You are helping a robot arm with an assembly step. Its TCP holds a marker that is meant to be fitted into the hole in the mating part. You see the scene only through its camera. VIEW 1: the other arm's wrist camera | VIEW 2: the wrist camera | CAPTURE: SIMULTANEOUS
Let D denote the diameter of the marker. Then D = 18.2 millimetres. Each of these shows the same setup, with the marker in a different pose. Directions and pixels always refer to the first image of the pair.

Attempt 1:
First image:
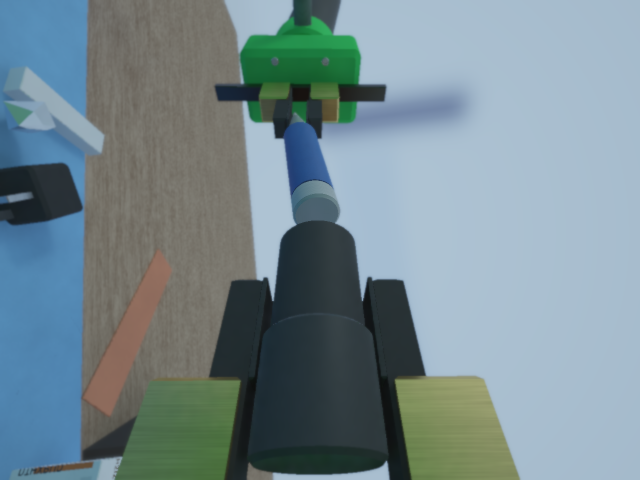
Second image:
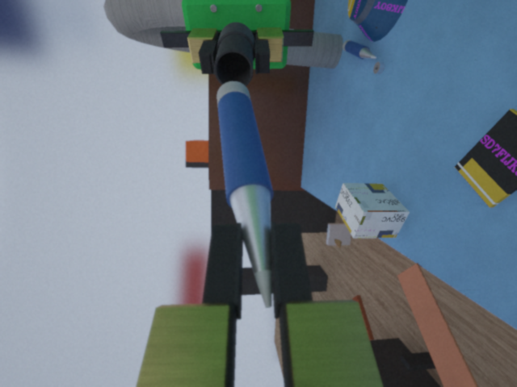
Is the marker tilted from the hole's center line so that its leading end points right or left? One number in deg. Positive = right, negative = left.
7.5
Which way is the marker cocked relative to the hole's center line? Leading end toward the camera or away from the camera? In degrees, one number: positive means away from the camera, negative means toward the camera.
-5.7
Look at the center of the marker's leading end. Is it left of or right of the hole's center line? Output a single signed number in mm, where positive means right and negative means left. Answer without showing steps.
0
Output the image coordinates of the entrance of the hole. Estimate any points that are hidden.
(317, 246)
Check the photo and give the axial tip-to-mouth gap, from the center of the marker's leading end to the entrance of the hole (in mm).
21

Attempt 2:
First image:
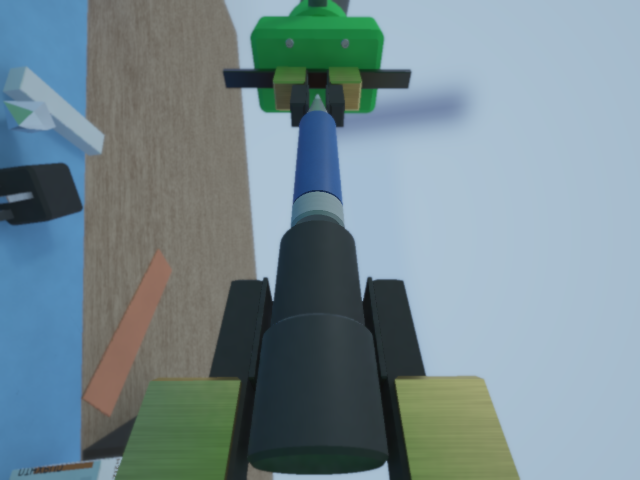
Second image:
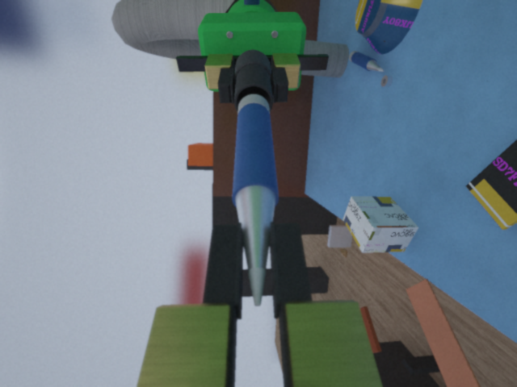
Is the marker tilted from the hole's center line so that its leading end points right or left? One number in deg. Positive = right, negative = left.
0.0
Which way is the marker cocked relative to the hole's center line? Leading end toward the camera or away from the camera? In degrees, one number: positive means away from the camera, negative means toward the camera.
0.0
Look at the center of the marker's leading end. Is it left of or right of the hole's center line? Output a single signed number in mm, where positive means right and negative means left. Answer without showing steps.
0
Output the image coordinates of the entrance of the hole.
(317, 246)
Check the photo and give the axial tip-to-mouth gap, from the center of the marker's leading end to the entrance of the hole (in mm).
6
